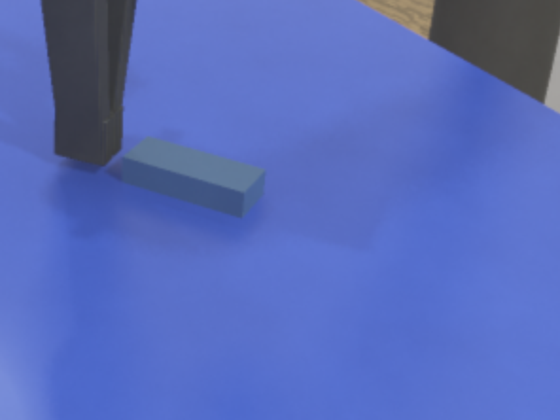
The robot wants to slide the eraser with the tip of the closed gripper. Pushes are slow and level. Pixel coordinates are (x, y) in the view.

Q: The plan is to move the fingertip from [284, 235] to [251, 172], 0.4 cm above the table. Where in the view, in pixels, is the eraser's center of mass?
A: [193, 175]

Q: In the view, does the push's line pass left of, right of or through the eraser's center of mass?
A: Right of it

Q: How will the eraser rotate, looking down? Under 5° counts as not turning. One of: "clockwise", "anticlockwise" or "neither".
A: anticlockwise
